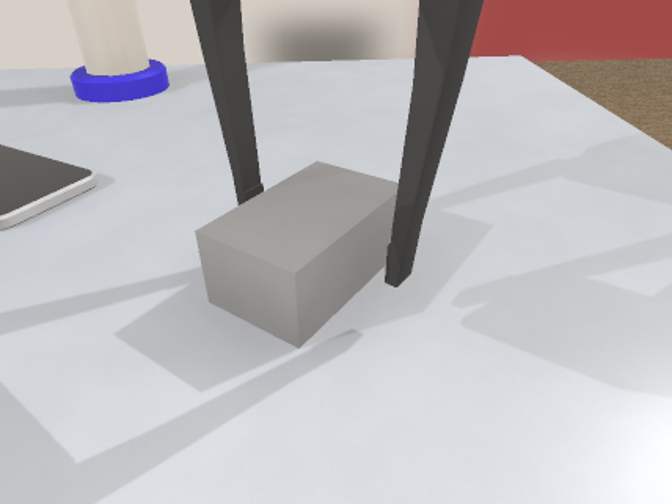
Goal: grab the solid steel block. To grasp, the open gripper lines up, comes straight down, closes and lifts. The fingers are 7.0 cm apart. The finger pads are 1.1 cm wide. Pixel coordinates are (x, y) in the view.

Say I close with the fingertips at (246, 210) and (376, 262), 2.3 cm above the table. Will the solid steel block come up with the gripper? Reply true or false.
true
